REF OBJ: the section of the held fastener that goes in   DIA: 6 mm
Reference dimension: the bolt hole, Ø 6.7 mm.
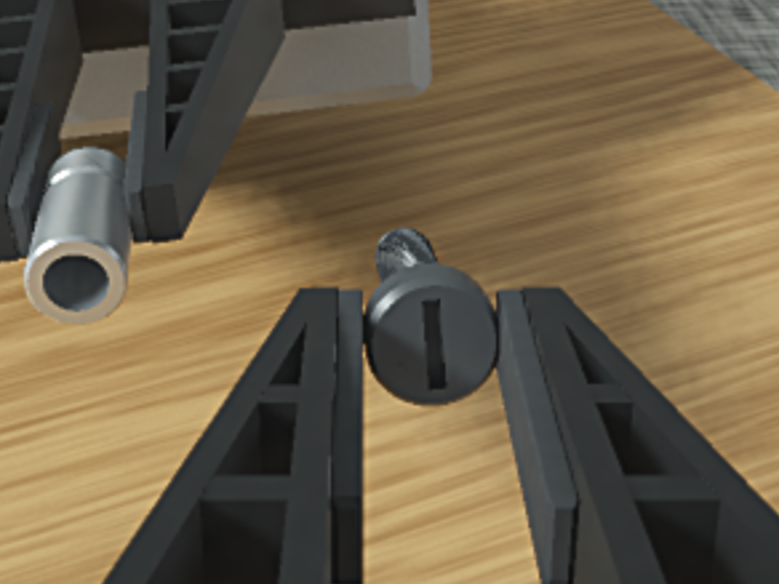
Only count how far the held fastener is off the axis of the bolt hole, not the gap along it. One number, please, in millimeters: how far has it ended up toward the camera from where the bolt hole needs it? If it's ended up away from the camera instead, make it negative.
+1.0 mm
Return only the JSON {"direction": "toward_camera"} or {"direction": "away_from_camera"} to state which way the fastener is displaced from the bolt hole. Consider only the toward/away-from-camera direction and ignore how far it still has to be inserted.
{"direction": "toward_camera"}
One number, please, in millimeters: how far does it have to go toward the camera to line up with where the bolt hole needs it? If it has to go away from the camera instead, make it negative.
-1.0 mm
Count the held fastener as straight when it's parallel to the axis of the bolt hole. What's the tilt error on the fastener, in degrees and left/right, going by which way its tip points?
3.2° right
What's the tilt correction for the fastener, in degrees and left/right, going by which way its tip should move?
3.2° left
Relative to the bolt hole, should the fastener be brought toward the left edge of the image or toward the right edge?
It should be brought toward the left edge.
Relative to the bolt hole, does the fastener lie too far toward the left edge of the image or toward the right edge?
It lies too far toward the right edge.
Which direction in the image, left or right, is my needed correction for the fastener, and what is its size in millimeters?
Left, 33.2 mm
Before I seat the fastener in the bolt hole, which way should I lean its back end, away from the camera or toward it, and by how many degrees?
Away from the camera, by 11.7 degrees.
